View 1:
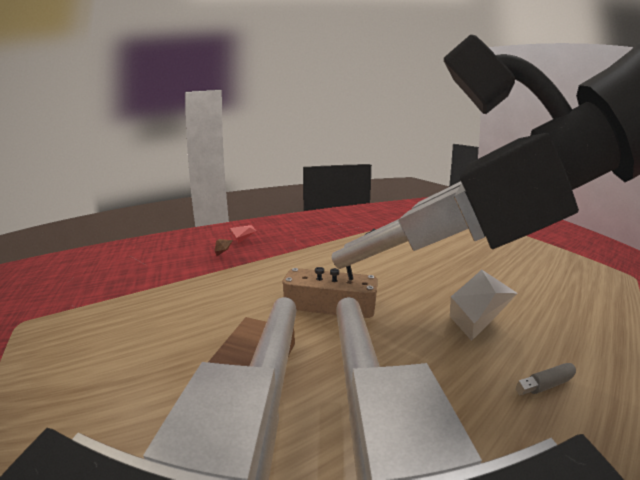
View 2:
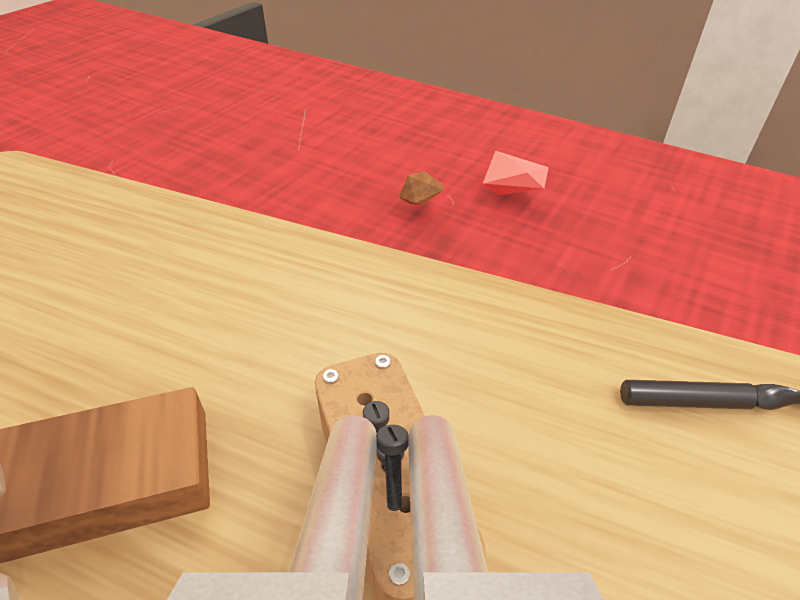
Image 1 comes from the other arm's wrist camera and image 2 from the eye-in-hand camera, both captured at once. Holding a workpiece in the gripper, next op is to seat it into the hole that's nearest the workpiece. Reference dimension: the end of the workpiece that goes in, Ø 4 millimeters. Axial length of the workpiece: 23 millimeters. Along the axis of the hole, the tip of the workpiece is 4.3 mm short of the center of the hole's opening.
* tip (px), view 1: (351, 279)
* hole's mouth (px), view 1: (349, 281)
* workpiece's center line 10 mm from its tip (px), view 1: (348, 267)
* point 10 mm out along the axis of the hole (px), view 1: (350, 270)
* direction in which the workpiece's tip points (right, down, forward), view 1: [0.24, 0.94, 0.23]
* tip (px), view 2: (394, 505)
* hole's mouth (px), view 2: (405, 503)
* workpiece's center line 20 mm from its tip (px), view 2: (392, 445)
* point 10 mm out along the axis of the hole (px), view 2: (406, 484)
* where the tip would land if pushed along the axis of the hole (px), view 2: (394, 513)
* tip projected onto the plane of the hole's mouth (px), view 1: (351, 284)
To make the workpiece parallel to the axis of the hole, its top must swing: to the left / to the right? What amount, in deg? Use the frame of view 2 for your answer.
right, 1°
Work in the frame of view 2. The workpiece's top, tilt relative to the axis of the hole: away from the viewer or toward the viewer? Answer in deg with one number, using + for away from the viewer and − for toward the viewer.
+16
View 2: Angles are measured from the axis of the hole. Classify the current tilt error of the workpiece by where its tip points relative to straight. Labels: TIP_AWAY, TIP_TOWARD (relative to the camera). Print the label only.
TIP_TOWARD
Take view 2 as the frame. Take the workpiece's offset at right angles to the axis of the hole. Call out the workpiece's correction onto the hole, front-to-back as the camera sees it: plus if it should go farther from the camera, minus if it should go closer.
+3 mm
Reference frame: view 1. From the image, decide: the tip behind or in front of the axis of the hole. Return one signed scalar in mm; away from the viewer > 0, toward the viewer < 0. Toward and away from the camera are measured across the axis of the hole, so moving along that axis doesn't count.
-4
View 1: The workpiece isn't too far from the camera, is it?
No, it isn't.
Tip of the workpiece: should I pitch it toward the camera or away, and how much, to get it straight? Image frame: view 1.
Away, 6°
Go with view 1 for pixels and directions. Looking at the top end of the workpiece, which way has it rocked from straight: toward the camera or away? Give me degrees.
Away from the camera, 6°
